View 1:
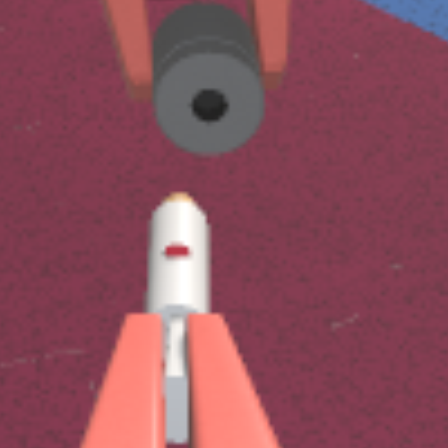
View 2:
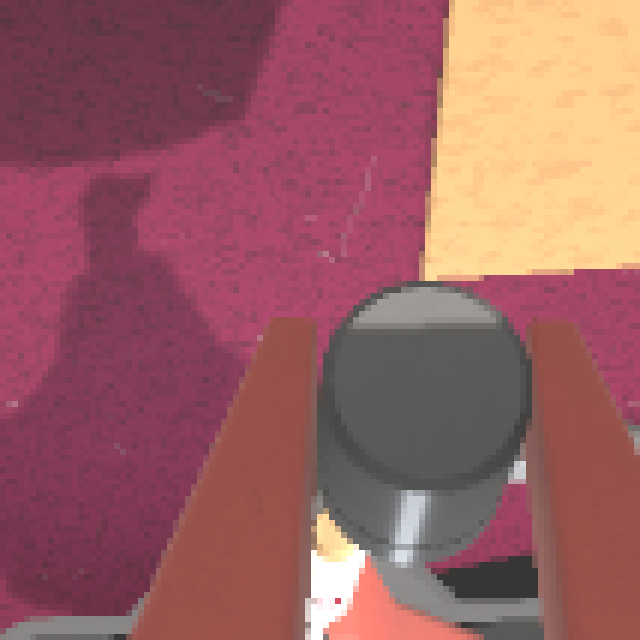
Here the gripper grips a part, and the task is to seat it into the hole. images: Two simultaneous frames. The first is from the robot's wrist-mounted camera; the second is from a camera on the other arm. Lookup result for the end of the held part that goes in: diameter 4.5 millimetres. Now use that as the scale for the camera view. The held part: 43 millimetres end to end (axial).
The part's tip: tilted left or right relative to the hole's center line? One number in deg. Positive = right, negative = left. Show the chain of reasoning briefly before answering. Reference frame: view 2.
Tip at (336, 528)
30 mm back along its center line: (318, 591)
If it were straight, that would be at (328, 594)
The difference has a component of 9.7 px left
At about 8.84 px/mm, that's 9.7 / 8.84 = 1.1 mm
Its back end leans asin(1.1 / 30) = 2° that way, so its tip points right
So: 2

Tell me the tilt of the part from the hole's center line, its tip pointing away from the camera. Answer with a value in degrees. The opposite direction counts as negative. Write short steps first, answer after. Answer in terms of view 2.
Tip at (336, 528)
30 mm back along its center line: (318, 591)
If it were straight, that would be at (328, 594)
The difference has a component of 1.0 px away from the camera
At about 9.22 px/mm, that's 1.0 / 9.22 = 0.1 mm
Its back end leans asin(0.1 / 30) = 0° that way
So: 0

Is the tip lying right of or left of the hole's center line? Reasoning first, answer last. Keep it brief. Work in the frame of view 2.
Tip at (336, 528), hole at (409, 466)
Gap along the axis ≈ 28.8 mm
Pushed straight in, it lands at (347, 446)
Its miss has a component of 64.5 px left
Scale that way ≈ 11.41 px/mm
Offset = 64.5 / 11.41 = 5.7 mm
So: Left

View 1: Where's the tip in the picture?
(179, 208)

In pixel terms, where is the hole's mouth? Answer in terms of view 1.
(209, 105)

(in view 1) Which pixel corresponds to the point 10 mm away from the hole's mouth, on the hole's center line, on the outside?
(212, 134)

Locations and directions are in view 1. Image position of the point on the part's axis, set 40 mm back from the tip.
(176, 391)

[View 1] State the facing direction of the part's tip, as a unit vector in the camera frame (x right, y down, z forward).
[0.07, -0.32, 0.95]

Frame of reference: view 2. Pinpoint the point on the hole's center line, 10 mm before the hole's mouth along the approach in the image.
(402, 496)

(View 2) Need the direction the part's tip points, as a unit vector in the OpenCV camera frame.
[0.06, -0.54, -0.84]

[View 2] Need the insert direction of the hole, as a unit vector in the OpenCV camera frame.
[0.02, -0.55, -0.83]

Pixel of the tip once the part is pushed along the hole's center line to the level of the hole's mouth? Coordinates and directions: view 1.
(173, 117)

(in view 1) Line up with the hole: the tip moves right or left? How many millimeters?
Right, 5.5 mm

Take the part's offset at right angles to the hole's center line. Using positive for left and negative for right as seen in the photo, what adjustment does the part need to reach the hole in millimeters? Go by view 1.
-5.5 mm

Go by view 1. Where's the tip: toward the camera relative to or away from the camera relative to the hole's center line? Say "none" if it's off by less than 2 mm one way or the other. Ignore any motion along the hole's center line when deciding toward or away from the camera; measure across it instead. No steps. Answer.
none
